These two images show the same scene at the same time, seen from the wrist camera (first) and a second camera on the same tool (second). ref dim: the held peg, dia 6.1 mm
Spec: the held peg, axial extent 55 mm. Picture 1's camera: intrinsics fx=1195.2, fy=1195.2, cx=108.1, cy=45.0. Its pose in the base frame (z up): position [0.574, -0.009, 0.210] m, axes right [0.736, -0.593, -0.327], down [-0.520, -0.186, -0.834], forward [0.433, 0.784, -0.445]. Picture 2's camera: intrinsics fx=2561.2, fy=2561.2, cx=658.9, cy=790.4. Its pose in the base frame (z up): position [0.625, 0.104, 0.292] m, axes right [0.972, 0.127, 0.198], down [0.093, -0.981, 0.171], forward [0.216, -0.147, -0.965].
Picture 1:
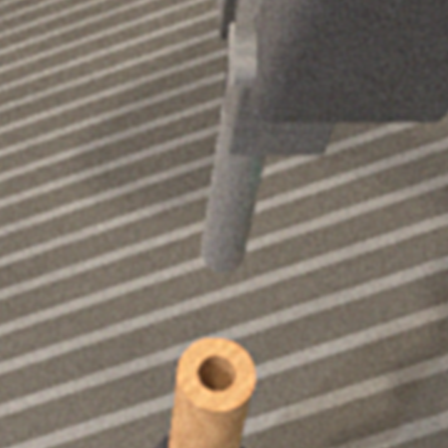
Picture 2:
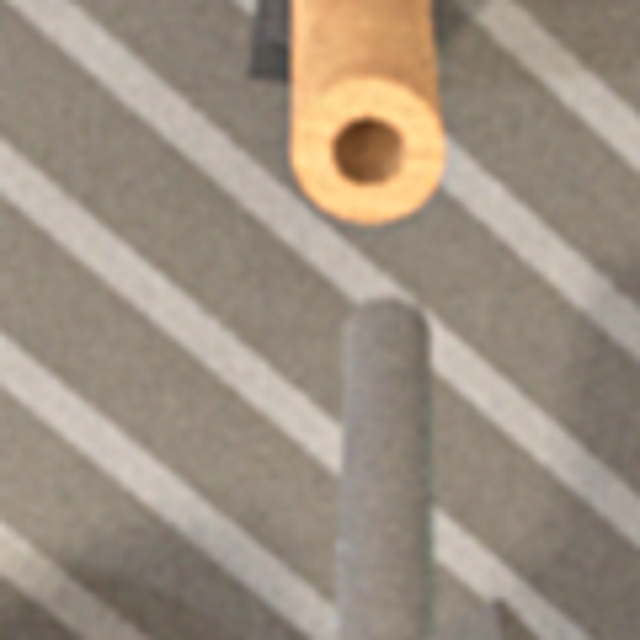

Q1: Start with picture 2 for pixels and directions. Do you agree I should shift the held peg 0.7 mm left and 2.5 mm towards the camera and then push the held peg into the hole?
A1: Not yet. That move goes the wrong way. Tilt the held peg's back end 2° right, pivoting on its tip. Move the held peg 0.7 mm left and 2.5 mm away from the camera. Then slide it straight in.
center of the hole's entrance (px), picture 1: [216, 373]
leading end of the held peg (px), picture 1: [222, 252]
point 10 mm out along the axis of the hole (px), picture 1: [221, 346]
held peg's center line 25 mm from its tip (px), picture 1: [240, 158]
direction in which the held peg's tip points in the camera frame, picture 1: [-0.01, 0.60, 0.80]
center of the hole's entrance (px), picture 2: [368, 151]
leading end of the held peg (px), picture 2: [388, 334]
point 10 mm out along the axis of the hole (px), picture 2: [371, 207]
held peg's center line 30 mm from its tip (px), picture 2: [385, 586]
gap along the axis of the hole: 35.1 mm
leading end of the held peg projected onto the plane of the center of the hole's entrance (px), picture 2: [375, 123]
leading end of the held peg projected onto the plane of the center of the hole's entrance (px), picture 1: [206, 361]
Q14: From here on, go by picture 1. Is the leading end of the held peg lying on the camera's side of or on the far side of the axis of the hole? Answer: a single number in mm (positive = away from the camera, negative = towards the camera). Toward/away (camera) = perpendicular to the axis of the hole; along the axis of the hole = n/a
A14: 1.7
